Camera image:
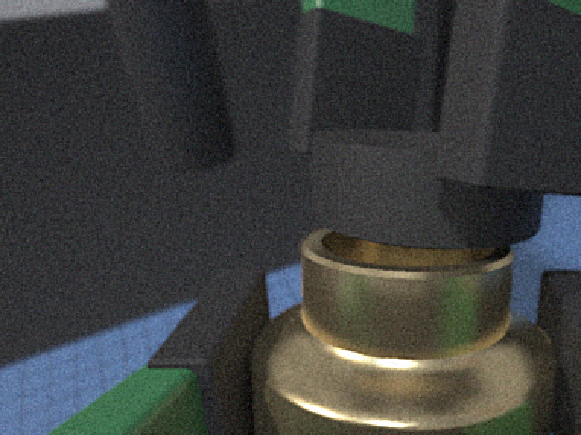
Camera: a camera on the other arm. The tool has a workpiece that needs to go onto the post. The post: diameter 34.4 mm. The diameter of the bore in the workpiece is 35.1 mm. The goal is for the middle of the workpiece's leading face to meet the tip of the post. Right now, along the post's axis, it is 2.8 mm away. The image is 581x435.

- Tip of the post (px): [408, 240]
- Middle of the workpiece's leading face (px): [425, 216]
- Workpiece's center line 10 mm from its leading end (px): [429, 159]
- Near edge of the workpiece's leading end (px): [426, 249]
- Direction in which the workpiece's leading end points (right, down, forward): [-0.06, 0.97, 0.24]
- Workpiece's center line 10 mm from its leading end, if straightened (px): [427, 159]
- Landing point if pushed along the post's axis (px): [424, 231]
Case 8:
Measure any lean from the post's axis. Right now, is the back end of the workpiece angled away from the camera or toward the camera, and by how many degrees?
Toward the camera, 2 degrees
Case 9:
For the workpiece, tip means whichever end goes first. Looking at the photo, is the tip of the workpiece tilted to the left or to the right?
To the left.
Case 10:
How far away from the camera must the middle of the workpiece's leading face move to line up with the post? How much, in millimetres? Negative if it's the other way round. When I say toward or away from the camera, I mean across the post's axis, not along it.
-6.7
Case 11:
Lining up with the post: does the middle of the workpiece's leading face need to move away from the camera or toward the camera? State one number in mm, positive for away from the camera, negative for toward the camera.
-6.7
